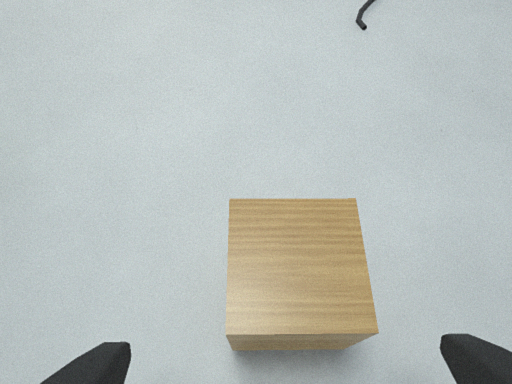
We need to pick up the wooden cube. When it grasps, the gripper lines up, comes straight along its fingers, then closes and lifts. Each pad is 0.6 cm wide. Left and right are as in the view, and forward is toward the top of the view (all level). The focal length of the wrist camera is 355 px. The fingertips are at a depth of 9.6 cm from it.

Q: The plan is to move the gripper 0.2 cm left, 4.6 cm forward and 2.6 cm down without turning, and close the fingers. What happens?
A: It's held firmly, and lifts cleanly.
